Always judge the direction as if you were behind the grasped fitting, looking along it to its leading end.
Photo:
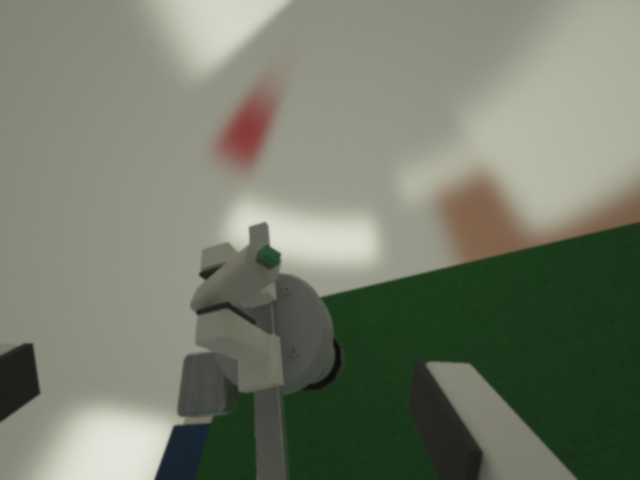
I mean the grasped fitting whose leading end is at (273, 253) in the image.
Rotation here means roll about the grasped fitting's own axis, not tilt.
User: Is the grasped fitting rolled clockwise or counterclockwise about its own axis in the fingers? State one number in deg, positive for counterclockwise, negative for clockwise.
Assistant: +17
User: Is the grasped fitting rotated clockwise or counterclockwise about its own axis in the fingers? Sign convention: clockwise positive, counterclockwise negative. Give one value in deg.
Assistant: -17
